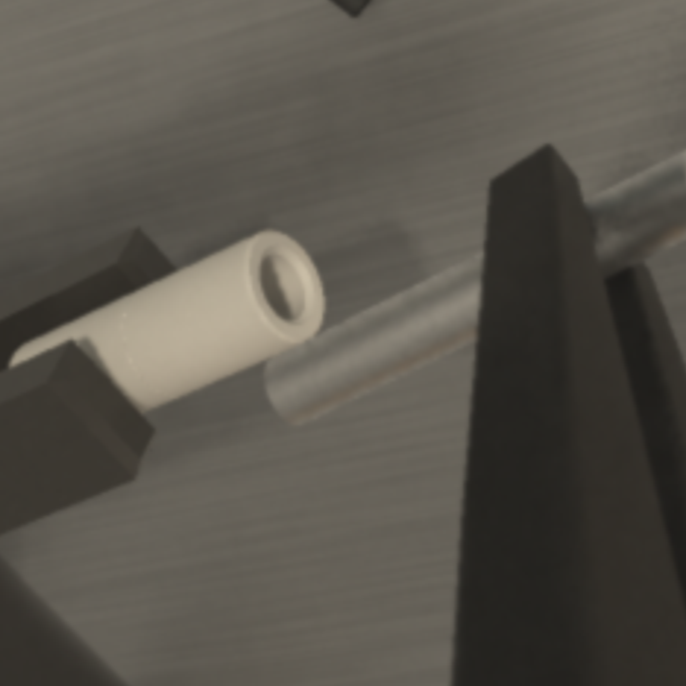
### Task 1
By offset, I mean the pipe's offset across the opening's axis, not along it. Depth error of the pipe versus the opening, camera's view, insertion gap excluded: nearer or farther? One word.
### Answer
nearer
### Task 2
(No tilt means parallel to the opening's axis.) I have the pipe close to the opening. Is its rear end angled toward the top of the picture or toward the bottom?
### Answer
Top
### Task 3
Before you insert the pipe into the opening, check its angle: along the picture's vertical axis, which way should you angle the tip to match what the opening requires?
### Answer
Up
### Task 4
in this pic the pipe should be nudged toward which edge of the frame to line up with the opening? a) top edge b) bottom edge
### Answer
a
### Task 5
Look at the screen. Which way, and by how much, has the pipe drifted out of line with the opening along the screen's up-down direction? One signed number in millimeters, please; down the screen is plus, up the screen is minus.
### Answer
+10.2 mm
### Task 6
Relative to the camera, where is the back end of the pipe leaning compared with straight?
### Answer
Away from the camera
